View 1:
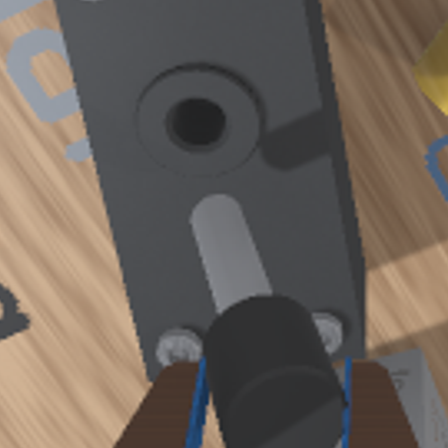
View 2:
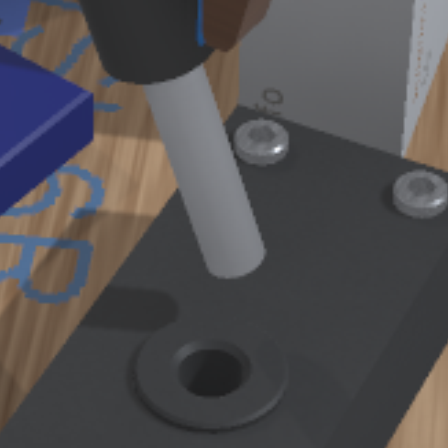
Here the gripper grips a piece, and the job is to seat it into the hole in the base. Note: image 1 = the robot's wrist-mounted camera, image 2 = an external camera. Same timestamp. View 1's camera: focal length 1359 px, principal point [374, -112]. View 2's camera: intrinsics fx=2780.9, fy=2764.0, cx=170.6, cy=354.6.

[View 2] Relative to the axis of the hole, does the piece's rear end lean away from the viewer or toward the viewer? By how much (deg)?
4 degrees away
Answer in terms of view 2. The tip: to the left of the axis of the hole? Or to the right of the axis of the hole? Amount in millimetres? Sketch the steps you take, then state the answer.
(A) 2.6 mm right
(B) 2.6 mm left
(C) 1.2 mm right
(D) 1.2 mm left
Tip at [238, 264], hole at [210, 368]
Gap along the axis ≈ 6.6 mm
Pushed straight in, it lands at [236, 308]
Its miss has a component of 24.6 px to the right
Scale that way ≈ 9.57 px/mm
Offset = 24.6 / 9.57 = 2.6 mm
Final answer: A
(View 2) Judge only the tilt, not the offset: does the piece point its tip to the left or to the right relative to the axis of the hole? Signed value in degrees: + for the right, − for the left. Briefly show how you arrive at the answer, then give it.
Tip at [238, 264]
30 mm back along its center line: [159, 36]
If it were straight, that would be at [244, 42]
The difference has a component of 85.6 px to the left
At about 10.36 px/mm, that's 85.6 / 10.36 = 8.3 mm
Its rear end leans asin(8.3 / 30) = 16° that way, so its tip points to the right
Final answer: 16
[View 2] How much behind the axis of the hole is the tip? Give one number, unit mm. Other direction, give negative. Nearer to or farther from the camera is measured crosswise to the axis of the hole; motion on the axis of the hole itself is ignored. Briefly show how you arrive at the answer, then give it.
View 2: tip at [238, 264], hole at [210, 368]
View 1: tip at [215, 213], hole at [198, 125]
Let g be the gap along the axis, d the offset away from view 2's camera, and s the offset to the right in view 2
s ≈ 2.6 mm
In view 2 it looks 10.9 mm out along the axis: 0.69 g + 0.73 d = 10.9
In view 1 it looks 4.6 mm across the axis (right is positive): 0.73 d - 0.69 s = 4.6
Solving: g = 6.5 mm, d = 8.8 mm
Final answer: 8.8
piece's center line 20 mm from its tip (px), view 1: [244, 300]
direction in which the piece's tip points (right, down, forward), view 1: [-0.27, -0.26, 0.93]
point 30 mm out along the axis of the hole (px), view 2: [214, 154]
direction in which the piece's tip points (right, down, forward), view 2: [0.27, 0.72, 0.64]
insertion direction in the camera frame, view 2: [0.00, 0.69, 0.72]
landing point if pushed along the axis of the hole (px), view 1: [221, 184]
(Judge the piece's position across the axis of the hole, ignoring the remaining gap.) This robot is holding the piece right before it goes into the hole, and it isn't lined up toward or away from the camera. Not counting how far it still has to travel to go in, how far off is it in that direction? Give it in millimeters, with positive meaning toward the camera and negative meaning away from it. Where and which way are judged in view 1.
-8.0 mm
